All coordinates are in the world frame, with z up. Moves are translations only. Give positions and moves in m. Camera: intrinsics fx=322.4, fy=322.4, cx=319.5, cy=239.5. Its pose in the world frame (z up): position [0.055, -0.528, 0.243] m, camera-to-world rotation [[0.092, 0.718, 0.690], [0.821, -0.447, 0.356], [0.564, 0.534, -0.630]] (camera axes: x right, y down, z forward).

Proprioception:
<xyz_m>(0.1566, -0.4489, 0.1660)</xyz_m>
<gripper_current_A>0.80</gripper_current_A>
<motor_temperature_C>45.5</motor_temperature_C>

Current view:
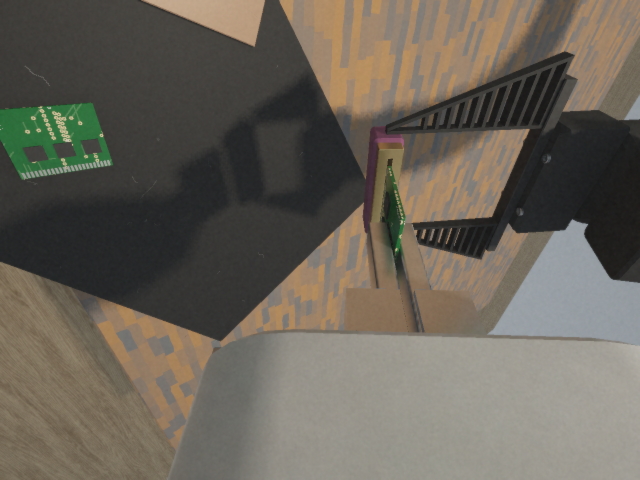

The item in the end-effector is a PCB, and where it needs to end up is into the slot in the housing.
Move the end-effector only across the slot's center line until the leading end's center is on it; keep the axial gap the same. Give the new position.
(0.1577, -0.4473, 0.1672)
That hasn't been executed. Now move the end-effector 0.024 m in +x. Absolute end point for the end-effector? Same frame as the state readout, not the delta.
(0.1806, -0.4489, 0.1660)
